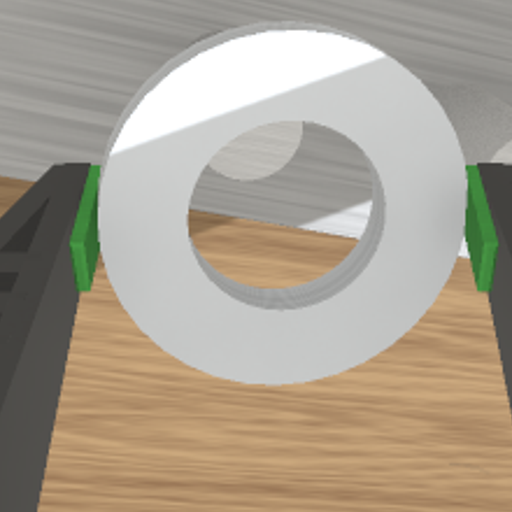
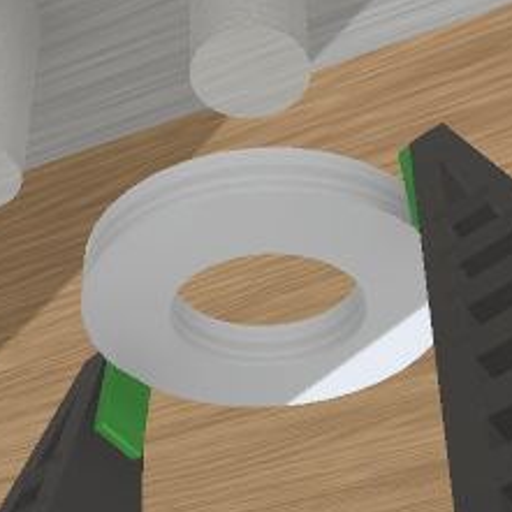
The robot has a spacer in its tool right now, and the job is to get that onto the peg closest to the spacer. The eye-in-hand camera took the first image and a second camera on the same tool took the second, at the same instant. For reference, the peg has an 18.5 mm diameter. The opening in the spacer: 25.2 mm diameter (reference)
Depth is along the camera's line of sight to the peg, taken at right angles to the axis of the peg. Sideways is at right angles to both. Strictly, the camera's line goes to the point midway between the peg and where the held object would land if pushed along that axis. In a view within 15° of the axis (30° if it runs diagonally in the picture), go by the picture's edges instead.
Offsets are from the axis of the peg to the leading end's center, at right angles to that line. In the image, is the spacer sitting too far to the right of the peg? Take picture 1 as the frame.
No
